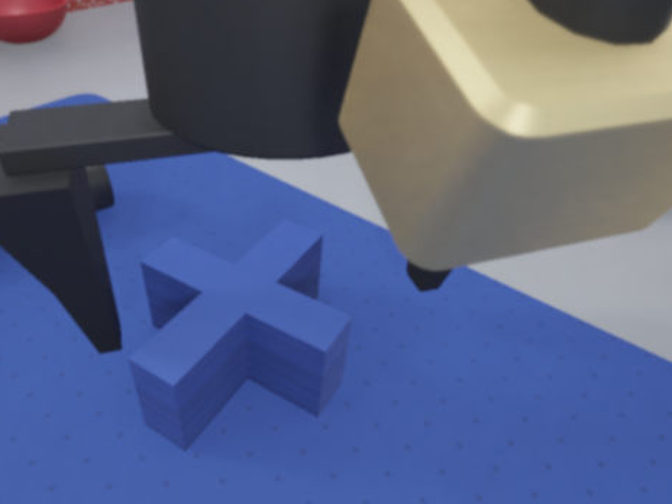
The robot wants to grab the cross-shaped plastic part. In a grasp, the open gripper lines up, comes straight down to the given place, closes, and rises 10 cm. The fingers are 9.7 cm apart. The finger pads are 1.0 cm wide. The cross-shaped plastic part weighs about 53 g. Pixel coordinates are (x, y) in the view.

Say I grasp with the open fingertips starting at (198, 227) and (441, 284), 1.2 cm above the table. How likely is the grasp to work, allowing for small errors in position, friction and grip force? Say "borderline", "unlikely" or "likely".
borderline
